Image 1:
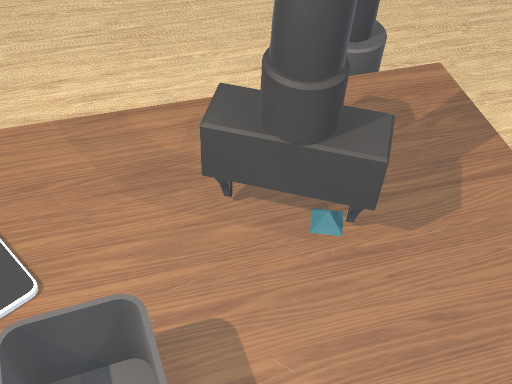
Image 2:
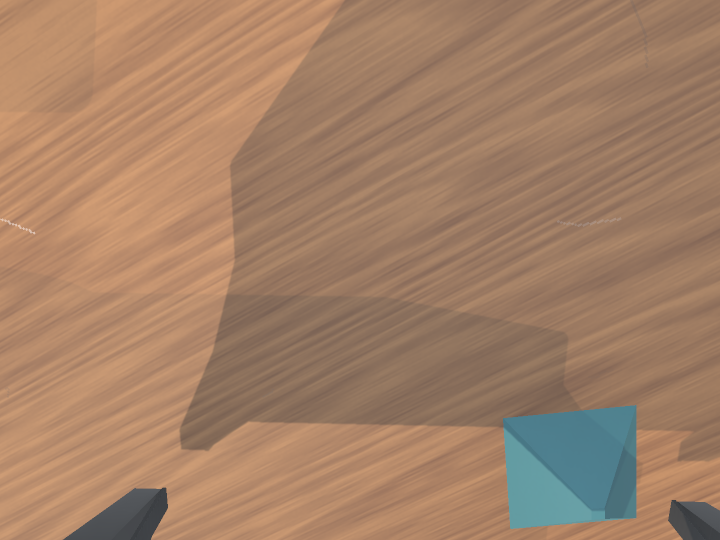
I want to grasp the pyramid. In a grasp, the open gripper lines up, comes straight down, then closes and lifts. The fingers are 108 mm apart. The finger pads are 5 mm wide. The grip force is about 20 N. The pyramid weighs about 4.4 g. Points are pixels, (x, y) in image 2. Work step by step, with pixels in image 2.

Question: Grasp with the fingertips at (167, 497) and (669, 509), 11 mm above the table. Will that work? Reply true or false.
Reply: Way in: clear.
The fingers overlap it by 4 mm from their tips.
They meet a corner or a slope.
That's too steep for friction to hold.
Answer: false
